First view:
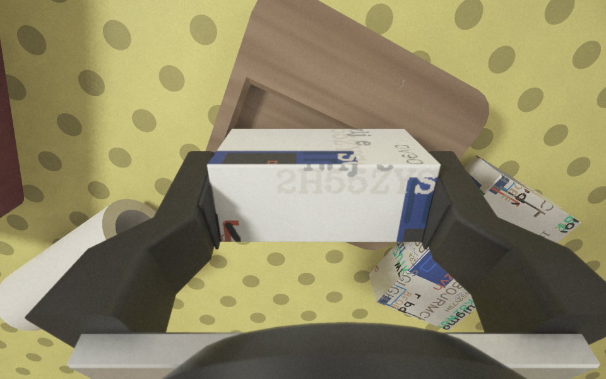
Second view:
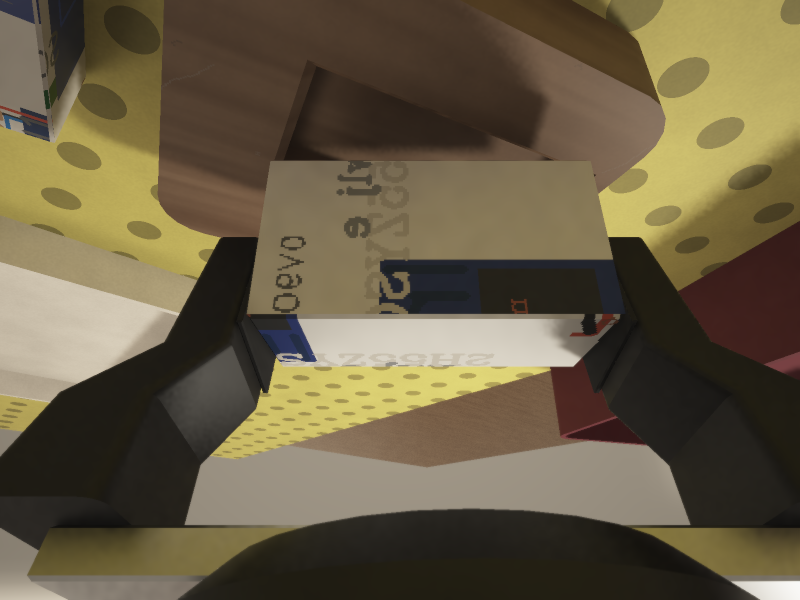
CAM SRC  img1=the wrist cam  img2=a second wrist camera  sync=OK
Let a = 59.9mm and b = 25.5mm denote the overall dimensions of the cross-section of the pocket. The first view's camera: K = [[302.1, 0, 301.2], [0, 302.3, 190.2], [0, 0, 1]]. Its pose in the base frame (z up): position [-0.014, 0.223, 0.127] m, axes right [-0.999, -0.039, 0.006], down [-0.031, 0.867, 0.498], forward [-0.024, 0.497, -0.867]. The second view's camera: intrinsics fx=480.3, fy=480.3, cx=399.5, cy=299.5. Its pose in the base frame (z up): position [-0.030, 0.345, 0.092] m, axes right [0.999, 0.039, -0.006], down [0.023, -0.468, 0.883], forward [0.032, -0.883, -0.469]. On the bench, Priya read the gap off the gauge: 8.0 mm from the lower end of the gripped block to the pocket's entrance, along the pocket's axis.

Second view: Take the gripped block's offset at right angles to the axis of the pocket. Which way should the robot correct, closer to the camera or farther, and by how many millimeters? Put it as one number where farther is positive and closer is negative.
+0.9 mm
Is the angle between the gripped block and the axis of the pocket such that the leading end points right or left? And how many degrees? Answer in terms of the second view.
0°
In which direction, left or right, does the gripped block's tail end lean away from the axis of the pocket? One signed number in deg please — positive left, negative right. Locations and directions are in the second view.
0
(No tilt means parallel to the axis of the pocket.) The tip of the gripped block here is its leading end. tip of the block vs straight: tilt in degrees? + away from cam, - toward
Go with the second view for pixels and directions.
-2°
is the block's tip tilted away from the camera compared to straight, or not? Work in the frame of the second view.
no
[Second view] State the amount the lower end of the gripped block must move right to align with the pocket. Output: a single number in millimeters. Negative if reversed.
1.5
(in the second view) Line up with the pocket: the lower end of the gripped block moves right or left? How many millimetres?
1.5 mm right
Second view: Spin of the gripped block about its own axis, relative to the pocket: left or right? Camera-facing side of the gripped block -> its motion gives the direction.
left
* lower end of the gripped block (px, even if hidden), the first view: (317, 161)
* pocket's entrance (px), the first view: (311, 150)
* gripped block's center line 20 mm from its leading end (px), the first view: (320, 186)
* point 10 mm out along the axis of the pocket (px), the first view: (312, 161)
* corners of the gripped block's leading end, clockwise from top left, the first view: (234, 129), (401, 129), (392, 189), (240, 189)
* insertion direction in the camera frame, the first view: [-0.01, -0.50, 0.87]
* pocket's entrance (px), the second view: (433, 173)
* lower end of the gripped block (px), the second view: (427, 200)
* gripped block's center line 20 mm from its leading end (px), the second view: (429, 285)
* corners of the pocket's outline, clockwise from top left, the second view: (315, 73), (582, 177), (511, 239), (281, 168)
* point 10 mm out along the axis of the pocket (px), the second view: (434, 210)
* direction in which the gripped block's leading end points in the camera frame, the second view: [0.00, -0.90, 0.44]
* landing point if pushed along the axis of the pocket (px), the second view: (426, 170)
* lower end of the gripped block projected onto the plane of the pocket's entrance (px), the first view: (316, 152)
